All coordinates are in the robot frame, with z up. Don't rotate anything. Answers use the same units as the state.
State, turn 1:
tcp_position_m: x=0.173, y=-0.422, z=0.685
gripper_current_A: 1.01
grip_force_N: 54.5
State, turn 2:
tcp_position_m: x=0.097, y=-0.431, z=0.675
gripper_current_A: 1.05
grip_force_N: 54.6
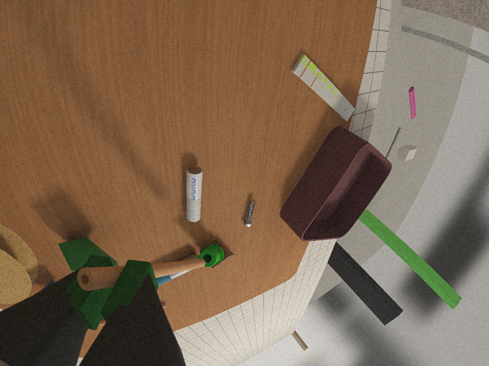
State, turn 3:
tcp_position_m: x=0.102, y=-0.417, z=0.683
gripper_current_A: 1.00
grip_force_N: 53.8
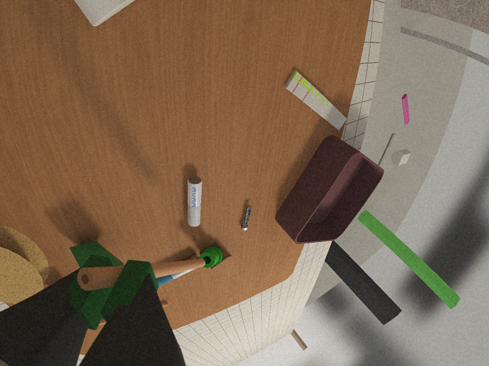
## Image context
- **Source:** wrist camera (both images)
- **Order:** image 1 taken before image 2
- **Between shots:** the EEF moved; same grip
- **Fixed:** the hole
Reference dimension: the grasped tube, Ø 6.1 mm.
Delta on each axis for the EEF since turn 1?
x=-0.071, y=0.005, z=-0.002
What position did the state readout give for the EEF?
x=0.102, y=-0.417, z=0.683
